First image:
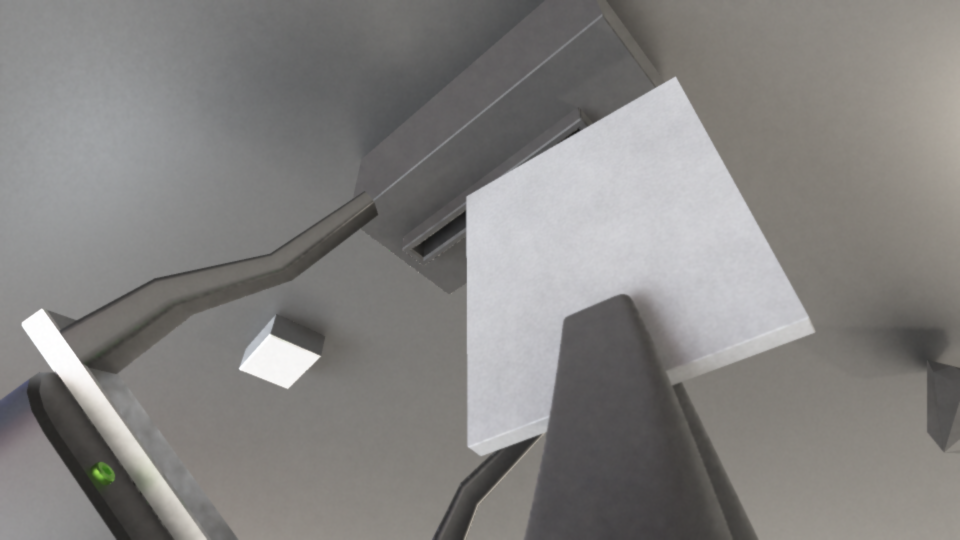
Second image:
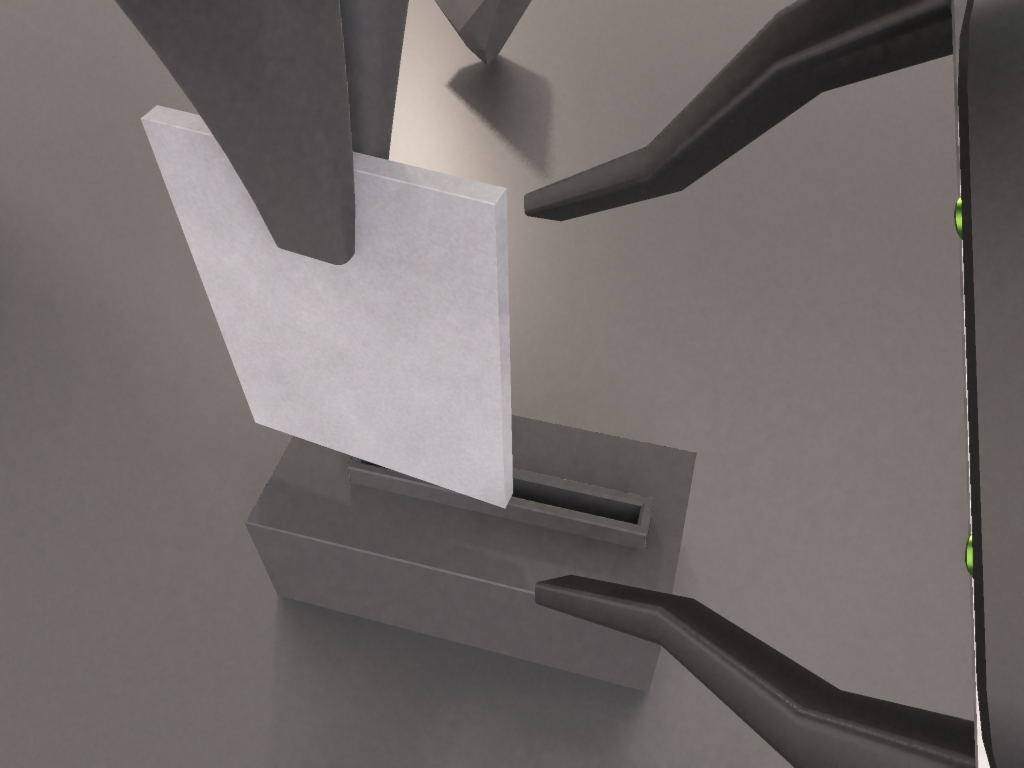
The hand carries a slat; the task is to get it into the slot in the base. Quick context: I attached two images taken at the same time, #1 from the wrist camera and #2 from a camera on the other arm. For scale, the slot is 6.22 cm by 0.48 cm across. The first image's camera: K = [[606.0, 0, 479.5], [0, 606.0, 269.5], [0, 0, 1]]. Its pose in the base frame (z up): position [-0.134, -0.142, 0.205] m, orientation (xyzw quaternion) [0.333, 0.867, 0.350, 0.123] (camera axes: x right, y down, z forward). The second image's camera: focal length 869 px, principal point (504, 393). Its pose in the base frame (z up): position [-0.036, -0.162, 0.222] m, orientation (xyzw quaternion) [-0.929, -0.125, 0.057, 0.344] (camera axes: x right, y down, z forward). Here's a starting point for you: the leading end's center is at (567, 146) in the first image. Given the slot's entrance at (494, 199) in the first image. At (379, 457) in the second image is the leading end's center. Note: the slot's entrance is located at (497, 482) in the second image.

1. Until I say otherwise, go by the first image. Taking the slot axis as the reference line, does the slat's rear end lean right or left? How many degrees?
0.0°
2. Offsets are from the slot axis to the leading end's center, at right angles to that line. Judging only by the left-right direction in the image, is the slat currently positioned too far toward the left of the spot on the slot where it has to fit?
No
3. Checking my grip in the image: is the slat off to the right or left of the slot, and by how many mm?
Right, 22 mm
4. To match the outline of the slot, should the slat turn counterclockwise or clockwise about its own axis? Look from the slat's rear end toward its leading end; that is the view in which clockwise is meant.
counterclockwise
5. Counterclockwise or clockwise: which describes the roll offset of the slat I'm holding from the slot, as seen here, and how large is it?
Clockwise, 7.0°.
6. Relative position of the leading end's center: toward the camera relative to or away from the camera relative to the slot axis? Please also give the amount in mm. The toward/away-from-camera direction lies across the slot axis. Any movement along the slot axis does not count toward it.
toward, 15 mm
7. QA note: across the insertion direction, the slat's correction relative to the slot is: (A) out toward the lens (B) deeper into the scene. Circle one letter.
B
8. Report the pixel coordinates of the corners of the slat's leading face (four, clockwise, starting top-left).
(466, 196), (675, 76), (682, 89), (475, 206)
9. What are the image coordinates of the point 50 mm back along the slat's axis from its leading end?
(597, 280)
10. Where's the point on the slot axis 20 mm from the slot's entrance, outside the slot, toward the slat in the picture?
(497, 246)
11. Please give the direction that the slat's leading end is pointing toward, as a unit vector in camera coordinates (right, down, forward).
[-0.02, -0.69, 0.72]
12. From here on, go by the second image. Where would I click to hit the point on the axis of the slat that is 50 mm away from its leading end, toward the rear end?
(343, 287)
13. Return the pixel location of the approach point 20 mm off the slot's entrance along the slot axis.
(494, 424)
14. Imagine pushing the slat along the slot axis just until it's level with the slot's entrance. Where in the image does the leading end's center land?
(380, 462)
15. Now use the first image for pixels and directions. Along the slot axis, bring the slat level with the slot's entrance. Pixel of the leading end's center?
(566, 142)
